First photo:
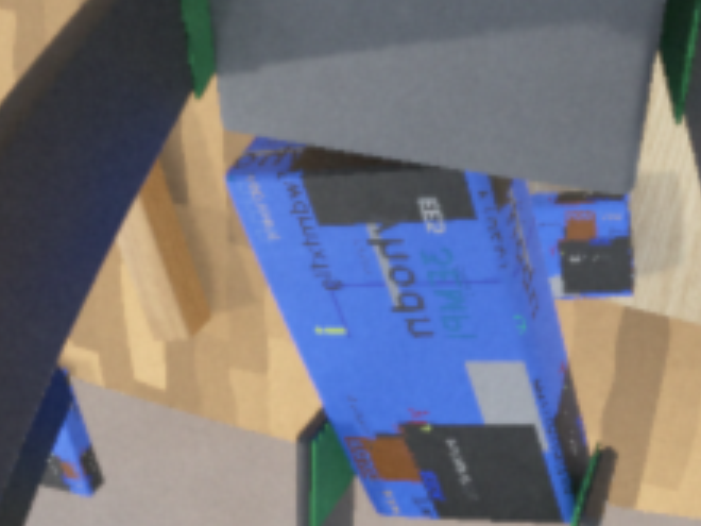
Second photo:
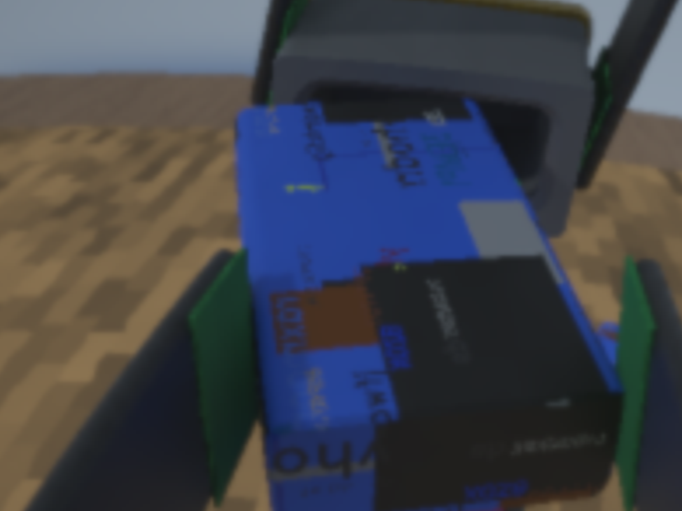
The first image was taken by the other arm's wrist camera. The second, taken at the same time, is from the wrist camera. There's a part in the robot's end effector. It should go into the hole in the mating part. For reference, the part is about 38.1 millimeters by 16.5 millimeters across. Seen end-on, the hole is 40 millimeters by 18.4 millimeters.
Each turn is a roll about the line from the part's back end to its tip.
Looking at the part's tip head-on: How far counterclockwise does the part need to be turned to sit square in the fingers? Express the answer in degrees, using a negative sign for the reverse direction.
-5

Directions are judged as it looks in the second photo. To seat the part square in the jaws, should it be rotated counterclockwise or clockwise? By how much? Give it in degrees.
Counterclockwise, 5°

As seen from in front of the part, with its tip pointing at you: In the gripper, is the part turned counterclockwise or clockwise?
Counterclockwise
